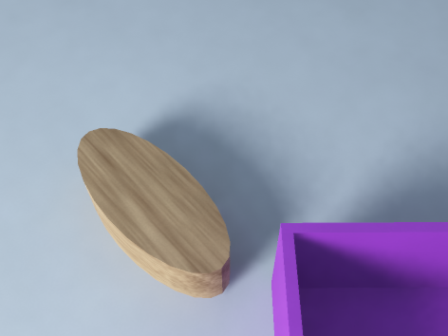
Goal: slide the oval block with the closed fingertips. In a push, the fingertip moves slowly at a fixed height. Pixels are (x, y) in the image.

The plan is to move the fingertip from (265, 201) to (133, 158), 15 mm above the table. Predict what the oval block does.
It slides, and turns counterclockwise by about 15° (seen from above).

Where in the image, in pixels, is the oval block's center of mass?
(152, 208)

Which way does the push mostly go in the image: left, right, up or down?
left
